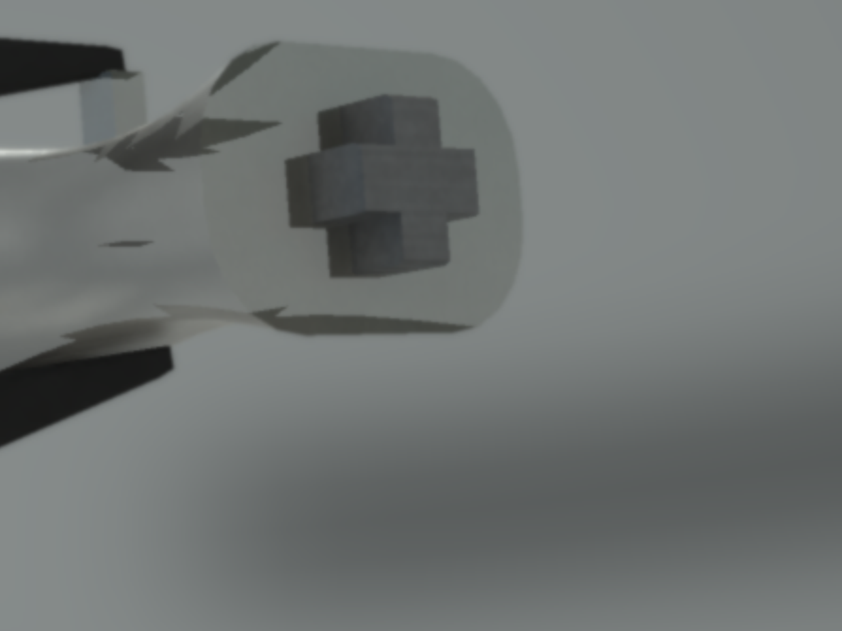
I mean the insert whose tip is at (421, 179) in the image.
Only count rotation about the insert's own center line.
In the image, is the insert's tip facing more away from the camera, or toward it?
toward

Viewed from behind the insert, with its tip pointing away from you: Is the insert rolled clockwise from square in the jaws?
no

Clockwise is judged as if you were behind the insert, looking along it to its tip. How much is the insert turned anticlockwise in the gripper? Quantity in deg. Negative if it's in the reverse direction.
9

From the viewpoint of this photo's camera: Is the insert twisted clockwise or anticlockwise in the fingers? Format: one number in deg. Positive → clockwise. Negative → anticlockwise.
9
